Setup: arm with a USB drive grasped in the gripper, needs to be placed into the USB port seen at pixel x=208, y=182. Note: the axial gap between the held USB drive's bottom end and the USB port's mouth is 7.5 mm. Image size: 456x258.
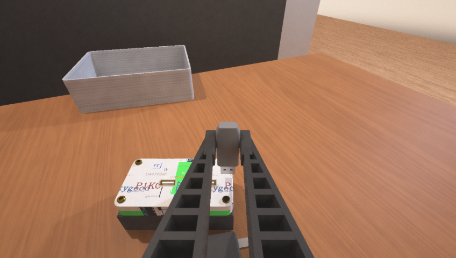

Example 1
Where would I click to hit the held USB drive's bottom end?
(227, 172)
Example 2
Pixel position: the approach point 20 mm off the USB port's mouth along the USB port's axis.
(206, 166)
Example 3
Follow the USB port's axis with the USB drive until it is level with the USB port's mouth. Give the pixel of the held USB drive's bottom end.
(227, 177)
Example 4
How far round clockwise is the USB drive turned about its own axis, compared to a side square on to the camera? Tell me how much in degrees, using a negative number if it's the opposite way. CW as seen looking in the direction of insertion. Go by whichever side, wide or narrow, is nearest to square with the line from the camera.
0
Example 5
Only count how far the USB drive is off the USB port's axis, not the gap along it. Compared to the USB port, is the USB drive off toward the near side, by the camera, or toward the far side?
Toward the far side, 3.7 mm.
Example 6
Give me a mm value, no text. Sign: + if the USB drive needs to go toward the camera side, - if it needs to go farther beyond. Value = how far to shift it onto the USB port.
3.7
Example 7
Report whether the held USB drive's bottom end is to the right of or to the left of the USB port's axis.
Right
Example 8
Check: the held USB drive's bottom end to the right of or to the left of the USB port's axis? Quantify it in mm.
16.8 mm right
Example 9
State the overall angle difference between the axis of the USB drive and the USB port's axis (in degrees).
0
